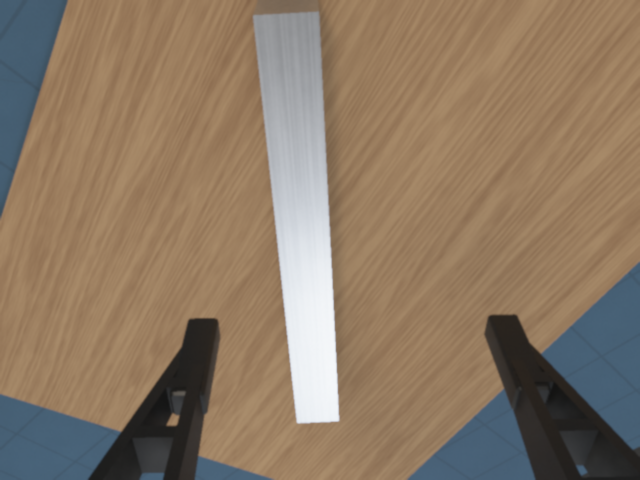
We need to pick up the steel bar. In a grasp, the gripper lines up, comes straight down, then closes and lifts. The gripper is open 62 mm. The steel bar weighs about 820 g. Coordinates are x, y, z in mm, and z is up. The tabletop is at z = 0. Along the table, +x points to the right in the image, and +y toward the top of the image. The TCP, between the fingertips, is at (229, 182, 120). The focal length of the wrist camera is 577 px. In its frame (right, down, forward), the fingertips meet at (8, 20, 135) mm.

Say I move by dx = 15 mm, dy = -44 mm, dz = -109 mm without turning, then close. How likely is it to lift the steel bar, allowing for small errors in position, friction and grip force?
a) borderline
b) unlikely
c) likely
b

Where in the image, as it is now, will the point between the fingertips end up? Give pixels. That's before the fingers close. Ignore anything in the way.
(366, 228)

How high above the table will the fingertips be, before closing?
11 mm

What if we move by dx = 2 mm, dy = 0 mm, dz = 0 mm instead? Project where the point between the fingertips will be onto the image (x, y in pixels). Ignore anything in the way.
(362, 326)

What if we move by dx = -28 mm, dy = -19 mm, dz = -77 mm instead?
(260, 221)

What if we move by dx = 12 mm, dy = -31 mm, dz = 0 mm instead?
(395, 414)

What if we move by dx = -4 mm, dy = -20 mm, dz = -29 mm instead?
(332, 309)

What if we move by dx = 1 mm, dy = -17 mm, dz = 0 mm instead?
(353, 376)

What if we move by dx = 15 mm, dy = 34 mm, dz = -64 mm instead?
(391, 89)

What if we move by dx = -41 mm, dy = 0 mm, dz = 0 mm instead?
(177, 328)
